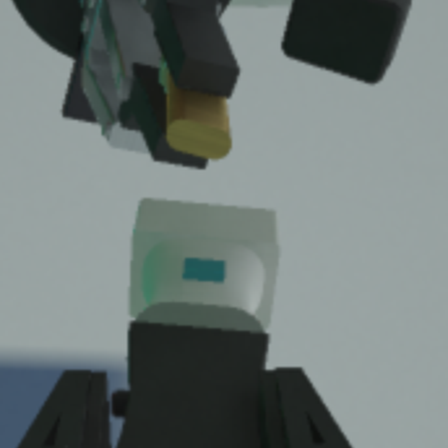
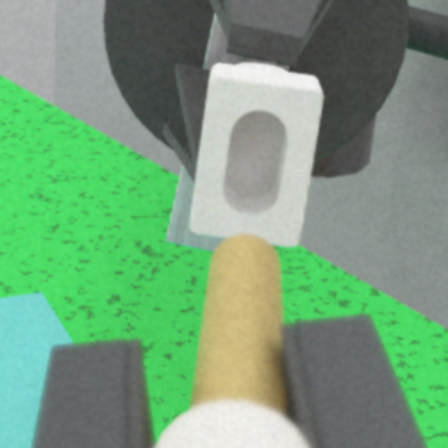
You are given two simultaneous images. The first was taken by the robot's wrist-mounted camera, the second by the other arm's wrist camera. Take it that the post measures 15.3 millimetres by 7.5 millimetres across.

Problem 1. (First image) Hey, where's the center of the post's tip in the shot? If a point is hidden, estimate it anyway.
(199, 139)
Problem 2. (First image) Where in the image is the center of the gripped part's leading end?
(205, 246)
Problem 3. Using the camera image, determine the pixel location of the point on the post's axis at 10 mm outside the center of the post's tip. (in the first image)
(199, 156)
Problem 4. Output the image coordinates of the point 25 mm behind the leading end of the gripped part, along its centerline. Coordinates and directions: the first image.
(200, 316)
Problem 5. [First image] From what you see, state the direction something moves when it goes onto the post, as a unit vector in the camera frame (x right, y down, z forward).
[-0.02, -0.54, 0.84]
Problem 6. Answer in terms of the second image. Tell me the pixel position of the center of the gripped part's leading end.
(255, 163)
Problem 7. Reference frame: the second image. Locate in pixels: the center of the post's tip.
(247, 300)
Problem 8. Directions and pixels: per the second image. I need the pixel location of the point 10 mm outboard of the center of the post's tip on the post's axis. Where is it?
(249, 267)
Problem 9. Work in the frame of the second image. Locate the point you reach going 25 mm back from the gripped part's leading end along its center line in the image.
(253, 131)
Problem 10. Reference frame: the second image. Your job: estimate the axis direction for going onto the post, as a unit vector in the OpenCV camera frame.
[-0.09, 0.32, -0.94]
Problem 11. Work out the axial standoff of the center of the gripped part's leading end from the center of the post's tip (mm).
54.0
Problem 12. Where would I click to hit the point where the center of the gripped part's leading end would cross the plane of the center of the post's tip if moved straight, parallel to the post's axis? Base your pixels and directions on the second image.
(247, 297)
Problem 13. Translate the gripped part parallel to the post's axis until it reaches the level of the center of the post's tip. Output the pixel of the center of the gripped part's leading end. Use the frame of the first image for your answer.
(200, 139)
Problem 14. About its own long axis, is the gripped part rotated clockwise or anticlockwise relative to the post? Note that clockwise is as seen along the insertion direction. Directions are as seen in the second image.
Anticlockwise
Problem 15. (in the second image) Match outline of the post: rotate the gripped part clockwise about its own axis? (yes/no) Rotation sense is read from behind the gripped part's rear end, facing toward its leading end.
Yes
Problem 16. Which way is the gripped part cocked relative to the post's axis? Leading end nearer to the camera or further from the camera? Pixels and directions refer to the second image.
Nearer
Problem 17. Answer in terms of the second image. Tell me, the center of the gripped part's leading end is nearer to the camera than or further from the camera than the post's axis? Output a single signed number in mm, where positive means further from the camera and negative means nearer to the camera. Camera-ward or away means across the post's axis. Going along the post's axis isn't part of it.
-0.3
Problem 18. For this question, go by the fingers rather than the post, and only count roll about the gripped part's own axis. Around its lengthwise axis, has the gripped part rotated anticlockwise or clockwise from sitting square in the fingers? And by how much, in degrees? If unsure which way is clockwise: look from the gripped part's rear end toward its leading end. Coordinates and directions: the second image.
5° clockwise
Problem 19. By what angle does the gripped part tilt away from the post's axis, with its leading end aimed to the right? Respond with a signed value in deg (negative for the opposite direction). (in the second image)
1
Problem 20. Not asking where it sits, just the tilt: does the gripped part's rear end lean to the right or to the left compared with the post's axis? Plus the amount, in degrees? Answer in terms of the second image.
1° left
